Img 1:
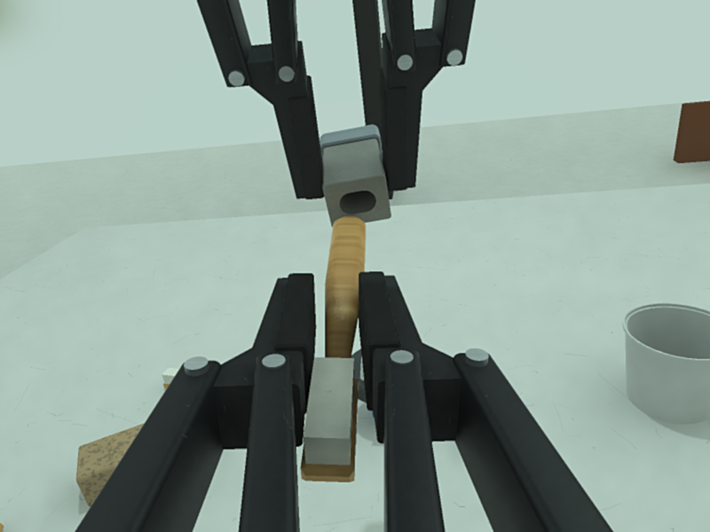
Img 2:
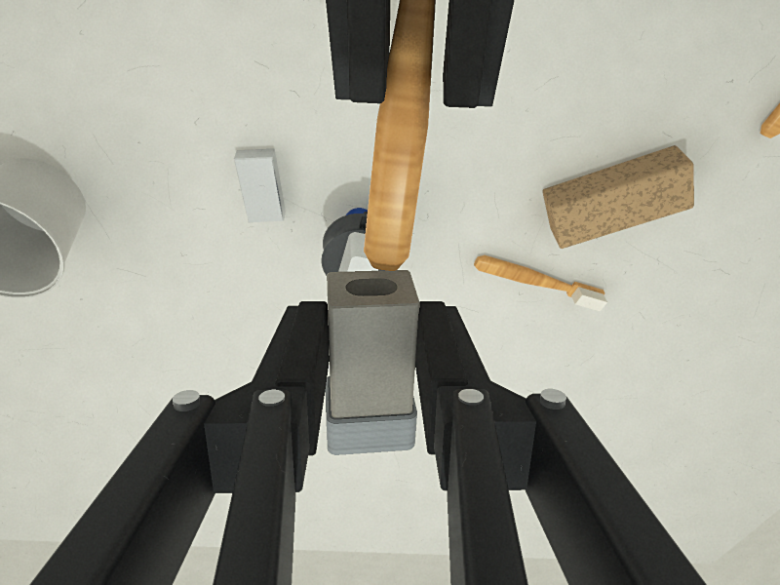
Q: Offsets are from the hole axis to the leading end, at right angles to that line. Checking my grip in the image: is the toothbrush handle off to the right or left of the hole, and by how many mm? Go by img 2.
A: Right, 3.3 mm

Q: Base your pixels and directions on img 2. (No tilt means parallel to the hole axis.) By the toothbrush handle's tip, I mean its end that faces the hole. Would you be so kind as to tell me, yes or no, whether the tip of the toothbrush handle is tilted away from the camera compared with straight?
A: No

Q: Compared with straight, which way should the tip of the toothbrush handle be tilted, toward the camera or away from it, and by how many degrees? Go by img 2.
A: Away from the camera, 2°

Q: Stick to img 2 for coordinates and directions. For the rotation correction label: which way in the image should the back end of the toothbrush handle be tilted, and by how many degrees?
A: Left, 5°

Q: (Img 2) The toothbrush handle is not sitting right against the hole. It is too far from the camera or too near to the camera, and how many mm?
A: Too far from the camera, by 6.0 mm.

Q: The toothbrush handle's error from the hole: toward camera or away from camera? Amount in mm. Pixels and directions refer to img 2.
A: Away from camera, 6.0 mm.

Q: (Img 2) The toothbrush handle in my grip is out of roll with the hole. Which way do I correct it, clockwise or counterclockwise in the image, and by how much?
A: Counterclockwise, by 10°.

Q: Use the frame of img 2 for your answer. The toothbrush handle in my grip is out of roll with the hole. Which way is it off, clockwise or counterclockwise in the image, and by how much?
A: Clockwise, by 10°.
